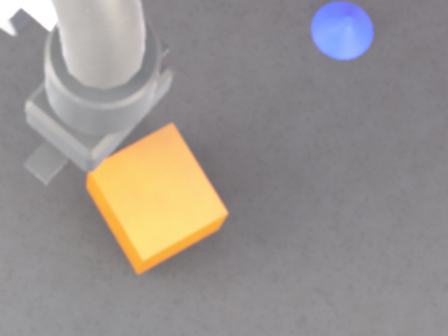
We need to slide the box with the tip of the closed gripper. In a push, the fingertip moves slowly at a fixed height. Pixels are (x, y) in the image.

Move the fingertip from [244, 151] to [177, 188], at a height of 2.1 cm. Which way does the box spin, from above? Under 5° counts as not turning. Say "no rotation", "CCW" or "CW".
no rotation
